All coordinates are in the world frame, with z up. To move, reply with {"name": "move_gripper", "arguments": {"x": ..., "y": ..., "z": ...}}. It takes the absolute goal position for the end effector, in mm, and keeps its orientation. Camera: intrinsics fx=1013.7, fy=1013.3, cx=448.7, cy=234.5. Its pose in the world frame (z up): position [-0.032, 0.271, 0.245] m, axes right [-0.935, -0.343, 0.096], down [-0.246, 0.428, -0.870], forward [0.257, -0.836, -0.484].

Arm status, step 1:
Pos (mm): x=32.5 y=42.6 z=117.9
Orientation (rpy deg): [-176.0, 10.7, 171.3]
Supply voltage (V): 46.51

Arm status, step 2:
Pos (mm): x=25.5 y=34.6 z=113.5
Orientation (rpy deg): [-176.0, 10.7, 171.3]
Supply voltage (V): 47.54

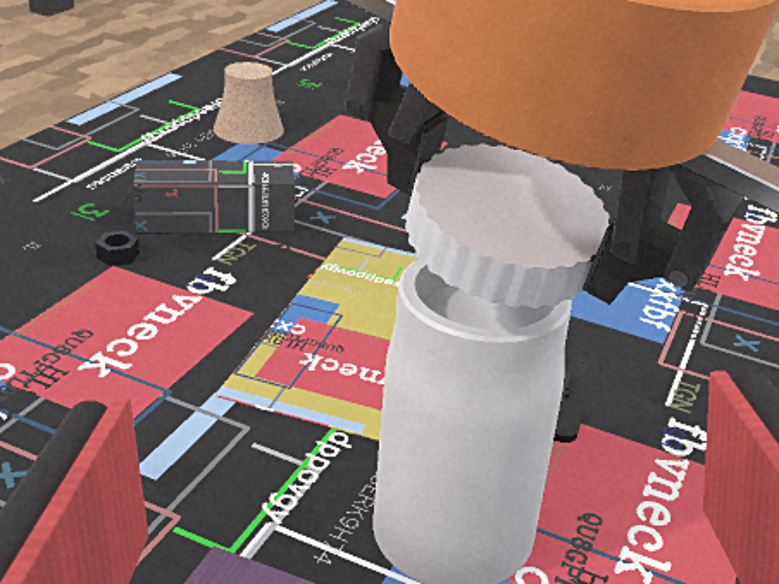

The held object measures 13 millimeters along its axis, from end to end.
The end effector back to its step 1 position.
{"name": "move_gripper", "arguments": {"x": 32.5, "y": 42.6, "z": 117.9}}
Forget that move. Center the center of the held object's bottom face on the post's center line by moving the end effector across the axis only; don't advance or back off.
{"name": "move_gripper", "arguments": {"x": 28.6, "y": 32.8, "z": 113.5}}
